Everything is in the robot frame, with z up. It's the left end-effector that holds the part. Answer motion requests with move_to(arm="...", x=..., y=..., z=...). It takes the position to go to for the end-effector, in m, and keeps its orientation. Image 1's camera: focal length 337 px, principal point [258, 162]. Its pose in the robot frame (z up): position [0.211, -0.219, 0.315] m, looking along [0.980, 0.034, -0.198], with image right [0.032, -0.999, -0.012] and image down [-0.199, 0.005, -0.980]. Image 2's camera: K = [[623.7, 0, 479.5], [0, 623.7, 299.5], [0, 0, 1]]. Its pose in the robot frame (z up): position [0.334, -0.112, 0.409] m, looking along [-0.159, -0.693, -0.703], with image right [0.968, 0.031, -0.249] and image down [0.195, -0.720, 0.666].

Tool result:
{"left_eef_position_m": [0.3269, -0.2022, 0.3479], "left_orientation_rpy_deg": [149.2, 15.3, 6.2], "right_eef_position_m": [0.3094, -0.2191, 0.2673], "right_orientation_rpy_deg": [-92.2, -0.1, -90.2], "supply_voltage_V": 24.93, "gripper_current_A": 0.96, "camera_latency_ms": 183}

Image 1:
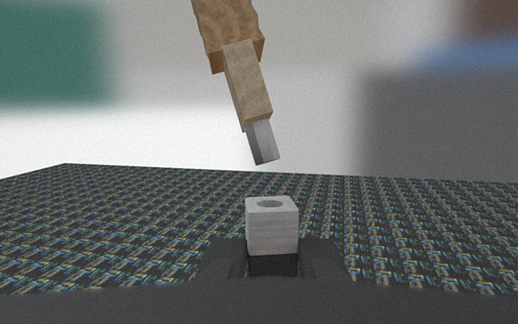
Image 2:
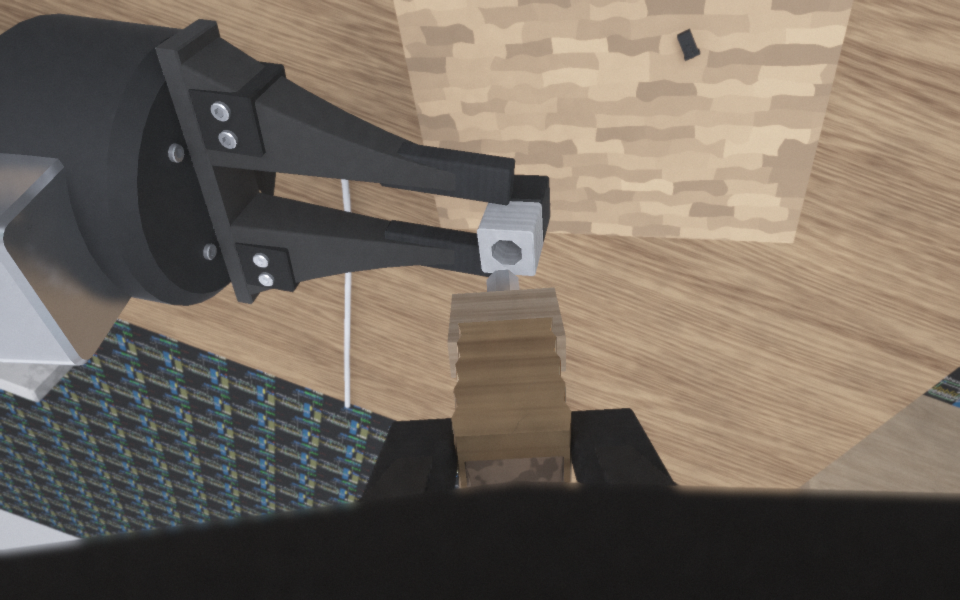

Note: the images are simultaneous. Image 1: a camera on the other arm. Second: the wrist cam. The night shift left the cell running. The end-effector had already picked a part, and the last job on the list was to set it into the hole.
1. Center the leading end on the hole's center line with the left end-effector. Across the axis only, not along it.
move_to(arm="left", x=0.3253, y=-0.2029, z=0.3479)
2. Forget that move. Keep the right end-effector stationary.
move_to(arm="right", x=0.3094, y=-0.2191, z=0.2673)
